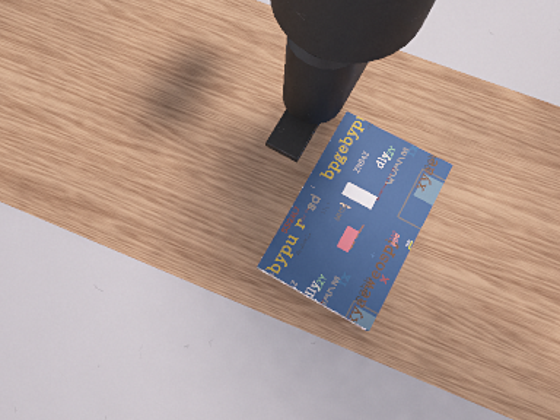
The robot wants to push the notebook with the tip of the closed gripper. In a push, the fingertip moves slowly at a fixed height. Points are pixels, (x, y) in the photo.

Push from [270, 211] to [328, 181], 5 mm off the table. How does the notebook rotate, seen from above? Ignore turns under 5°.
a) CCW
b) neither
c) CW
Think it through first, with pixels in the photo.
In the photo, it goes mostly right.
The center of mass is at [355, 216].
The push's line passes above the center of mass.
Pushing right, above the center of mass, turns it clockwise.
Answer: c
